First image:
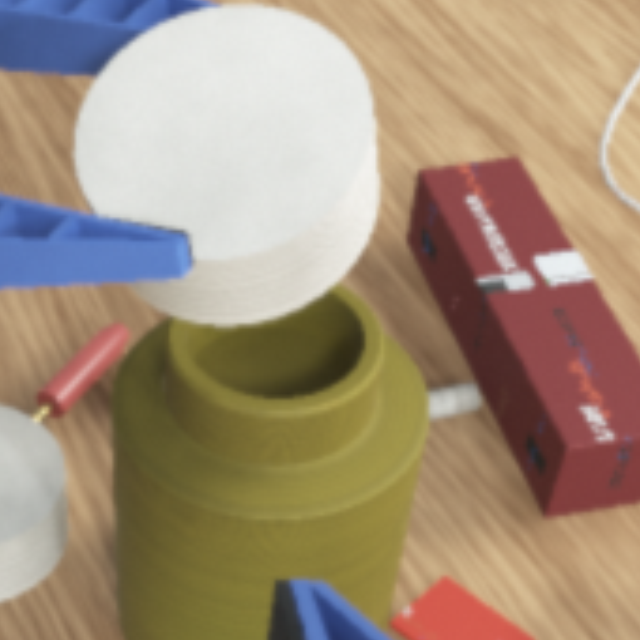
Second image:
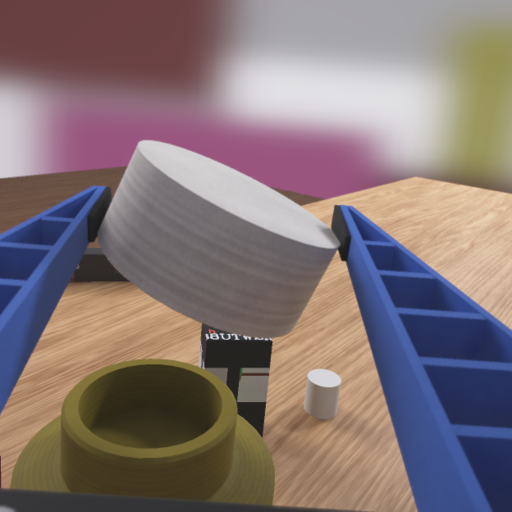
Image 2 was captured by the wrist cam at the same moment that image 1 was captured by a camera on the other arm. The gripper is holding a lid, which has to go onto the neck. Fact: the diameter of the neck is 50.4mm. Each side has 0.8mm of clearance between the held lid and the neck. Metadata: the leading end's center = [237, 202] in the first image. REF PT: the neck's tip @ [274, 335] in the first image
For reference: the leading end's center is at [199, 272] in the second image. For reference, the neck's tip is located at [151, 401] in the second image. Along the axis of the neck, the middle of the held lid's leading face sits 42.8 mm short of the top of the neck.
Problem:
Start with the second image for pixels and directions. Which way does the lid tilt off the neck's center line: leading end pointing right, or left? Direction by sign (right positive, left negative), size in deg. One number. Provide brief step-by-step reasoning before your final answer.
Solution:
Leading end at [199, 272]
20 mm back along its center line: [232, 206]
If it were straight, that would be at [204, 199]
The difference has a component of 28.3 px right
At about 3.87 px/mm, that's 28.3 / 3.87 = 7.3 mm
Its rear end leans asin(7.3 / 20) = 21° that way, so its leading end points left
Final answer: -21
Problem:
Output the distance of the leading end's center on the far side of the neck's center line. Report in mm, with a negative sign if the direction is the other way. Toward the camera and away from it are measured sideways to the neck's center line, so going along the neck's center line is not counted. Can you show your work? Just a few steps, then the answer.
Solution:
The second image: leading end at [199, 272], neck at [151, 401]
The first image: leading end at [237, 202], neck at [274, 335]
Let g be the gap along the axis, d the offset away from the second image's camera, and s the offset to the right in the second image
s ≈ 10.9 mm
In the second image it looks 31.8 mm out along the axis: 0.84 g + 0.55 d - 0.02 s = 31.8
In the first image it looks -9.9 mm across the axis (right is positive): 0.95 d - 0.32 s = -9.9
Solving: g = 42.5 mm, d = -6.7 mm
Final answer: -6.7
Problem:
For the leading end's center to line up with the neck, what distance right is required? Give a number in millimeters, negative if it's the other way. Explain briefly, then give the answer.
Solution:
Leading end at [199, 272], neck at [151, 401]
Gap along the axis ≈ 42.8 mm
Pushed straight on, it lands at [189, 415]
Its miss has a component of 38.2 px right
Scale that way ≈ 3.51 px/mm
Offset = 38.2 / 3.51 = 10.9 mm
Final answer: -10.9
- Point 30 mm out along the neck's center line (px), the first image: [283, 230]
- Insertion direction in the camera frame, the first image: [0.02, 0.63, 0.78]
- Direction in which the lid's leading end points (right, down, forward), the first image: [0.20, 0.34, 0.92]
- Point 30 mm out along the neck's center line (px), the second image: [157, 305]
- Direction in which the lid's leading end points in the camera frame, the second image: [-0.44, 0.88, 0.18]
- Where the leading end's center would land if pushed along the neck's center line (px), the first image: [229, 356]
